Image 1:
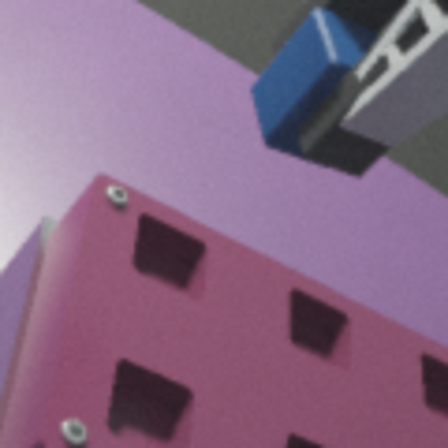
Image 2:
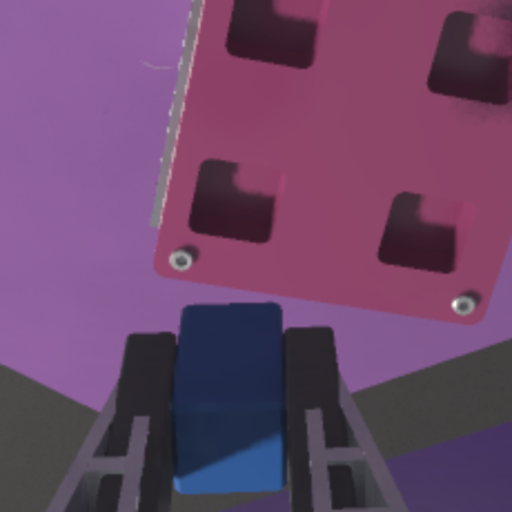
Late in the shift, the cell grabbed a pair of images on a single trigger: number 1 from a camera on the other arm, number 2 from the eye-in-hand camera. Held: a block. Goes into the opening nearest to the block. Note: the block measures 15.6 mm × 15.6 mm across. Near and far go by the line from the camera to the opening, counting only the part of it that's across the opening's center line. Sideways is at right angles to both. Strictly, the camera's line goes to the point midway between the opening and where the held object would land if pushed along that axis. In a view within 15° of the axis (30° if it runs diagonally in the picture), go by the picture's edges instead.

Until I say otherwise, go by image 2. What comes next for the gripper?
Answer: Roll the block 13° clockwise, as seen from its rear end. Then slide it straight in.
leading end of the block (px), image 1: (288, 129)
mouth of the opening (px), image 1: (171, 256)
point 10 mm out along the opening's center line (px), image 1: (197, 228)
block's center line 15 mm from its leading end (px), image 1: (335, 74)
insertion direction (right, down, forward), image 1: [-0.41, 0.64, 0.65]
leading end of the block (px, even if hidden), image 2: (233, 341)
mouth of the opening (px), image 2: (236, 201)
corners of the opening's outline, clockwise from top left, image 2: (201, 156), (288, 171), (270, 245), (185, 231)
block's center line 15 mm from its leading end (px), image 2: (230, 413)
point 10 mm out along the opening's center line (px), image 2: (235, 230)
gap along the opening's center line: 41.1 mm
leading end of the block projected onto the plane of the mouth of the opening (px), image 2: (236, 201)
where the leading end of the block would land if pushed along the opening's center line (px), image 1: (171, 256)
